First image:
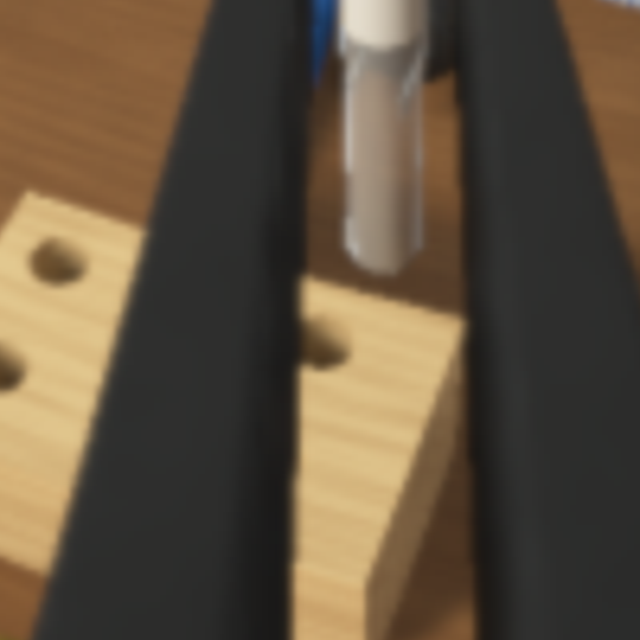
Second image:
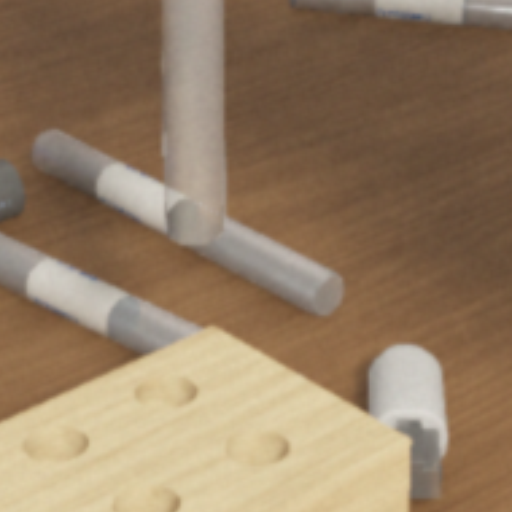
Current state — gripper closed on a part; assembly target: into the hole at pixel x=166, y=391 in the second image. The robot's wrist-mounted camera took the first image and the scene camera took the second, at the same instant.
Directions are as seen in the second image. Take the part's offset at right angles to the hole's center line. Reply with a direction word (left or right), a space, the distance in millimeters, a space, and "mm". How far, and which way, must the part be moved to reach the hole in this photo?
left 5 mm
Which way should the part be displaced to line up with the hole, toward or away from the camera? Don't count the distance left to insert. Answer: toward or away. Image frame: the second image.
toward
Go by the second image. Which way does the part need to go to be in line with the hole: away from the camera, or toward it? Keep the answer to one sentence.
It needs to go toward the camera.
